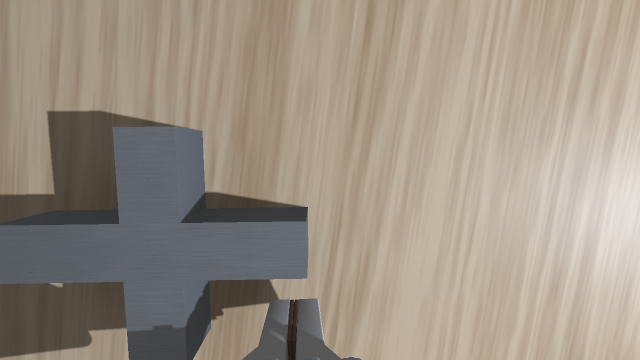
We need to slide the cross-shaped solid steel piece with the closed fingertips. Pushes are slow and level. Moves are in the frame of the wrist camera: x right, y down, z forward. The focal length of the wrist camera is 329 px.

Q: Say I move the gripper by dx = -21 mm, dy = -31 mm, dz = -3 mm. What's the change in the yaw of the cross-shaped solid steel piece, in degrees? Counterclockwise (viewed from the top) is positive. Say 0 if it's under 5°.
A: 14

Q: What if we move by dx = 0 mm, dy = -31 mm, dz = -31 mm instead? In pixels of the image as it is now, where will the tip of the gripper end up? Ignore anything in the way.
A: (288, 259)
